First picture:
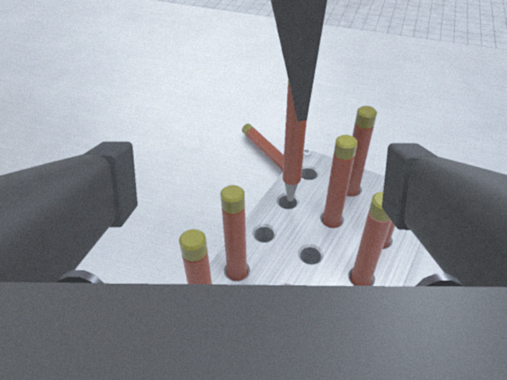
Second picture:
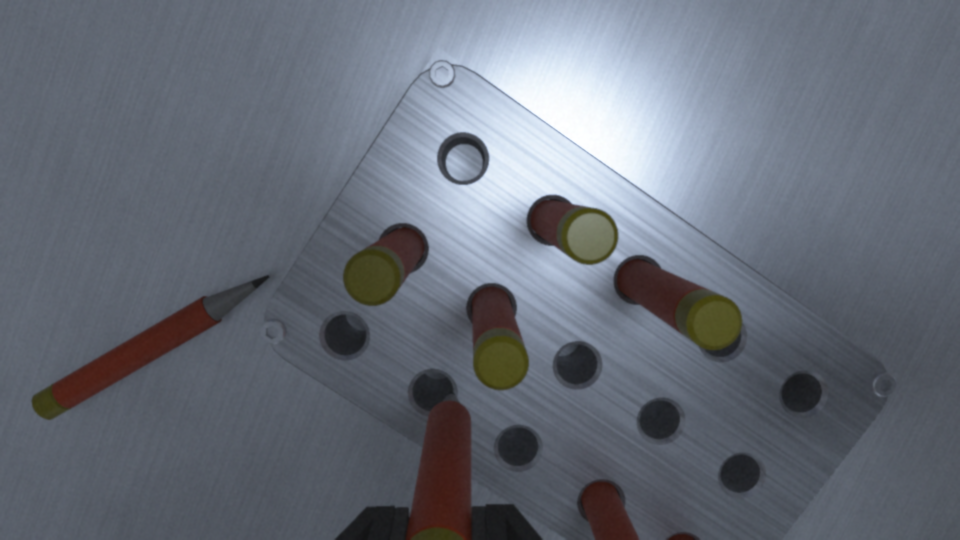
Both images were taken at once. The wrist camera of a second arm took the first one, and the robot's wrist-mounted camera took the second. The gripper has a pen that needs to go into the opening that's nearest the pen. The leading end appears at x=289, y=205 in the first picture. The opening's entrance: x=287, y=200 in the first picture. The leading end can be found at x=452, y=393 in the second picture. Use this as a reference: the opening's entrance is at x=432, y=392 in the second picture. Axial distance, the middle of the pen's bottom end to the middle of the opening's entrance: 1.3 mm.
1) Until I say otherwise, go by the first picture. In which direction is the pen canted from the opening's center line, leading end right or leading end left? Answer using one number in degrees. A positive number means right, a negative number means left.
0
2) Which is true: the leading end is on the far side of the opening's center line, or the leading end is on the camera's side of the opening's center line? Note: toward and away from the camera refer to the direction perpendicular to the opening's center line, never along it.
Camera's side
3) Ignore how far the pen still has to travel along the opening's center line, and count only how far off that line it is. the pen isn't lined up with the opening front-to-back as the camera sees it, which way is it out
forward, toward the camera
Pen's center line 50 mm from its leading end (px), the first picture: x=294, y=139
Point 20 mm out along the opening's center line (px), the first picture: x=289, y=176
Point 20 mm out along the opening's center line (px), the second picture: x=428, y=417
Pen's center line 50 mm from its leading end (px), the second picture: x=445, y=469
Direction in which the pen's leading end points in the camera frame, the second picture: [-0.02, -0.14, 0.99]
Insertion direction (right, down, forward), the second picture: [-0.02, -0.14, 0.99]
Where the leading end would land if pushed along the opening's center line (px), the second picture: x=452, y=391
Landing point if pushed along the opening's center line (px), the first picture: x=289, y=207
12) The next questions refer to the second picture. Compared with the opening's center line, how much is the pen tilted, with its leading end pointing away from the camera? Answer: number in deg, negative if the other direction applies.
0
